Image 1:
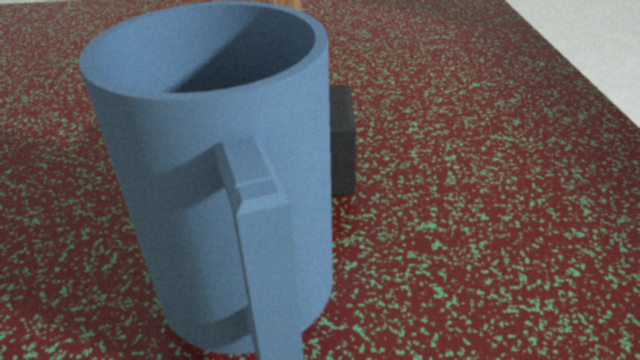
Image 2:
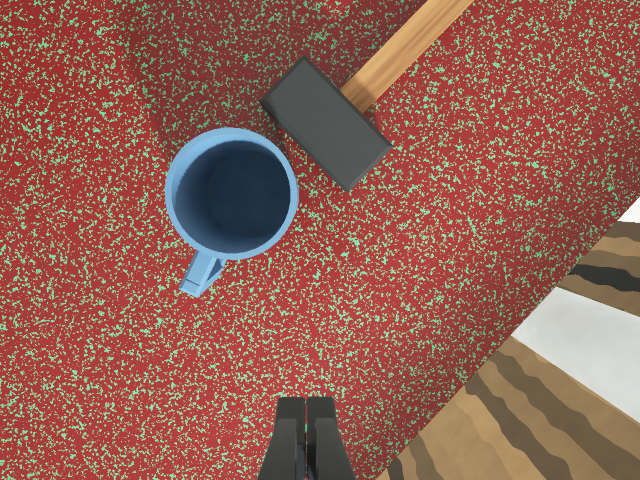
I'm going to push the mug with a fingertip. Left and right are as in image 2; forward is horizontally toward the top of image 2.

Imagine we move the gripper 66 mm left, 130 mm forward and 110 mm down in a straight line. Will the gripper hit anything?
No.
